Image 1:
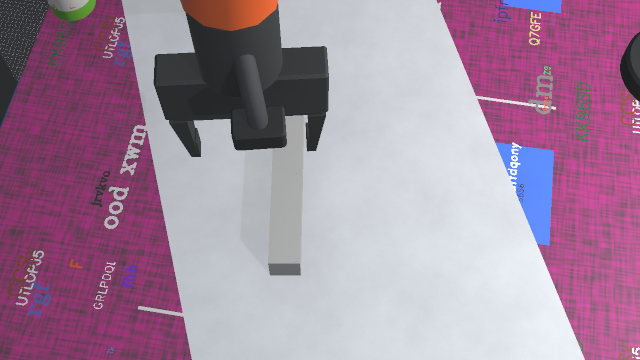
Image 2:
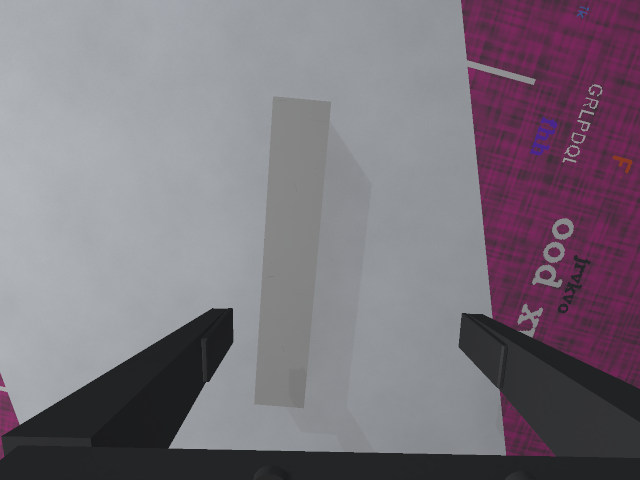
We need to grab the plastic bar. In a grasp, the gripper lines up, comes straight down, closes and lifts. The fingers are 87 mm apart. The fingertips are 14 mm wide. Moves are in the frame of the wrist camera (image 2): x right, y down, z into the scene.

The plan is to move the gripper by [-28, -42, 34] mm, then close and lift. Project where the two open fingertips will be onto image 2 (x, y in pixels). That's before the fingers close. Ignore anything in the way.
[198, 221] and [370, 225]

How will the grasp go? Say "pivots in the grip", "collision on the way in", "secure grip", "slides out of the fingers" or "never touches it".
secure grip
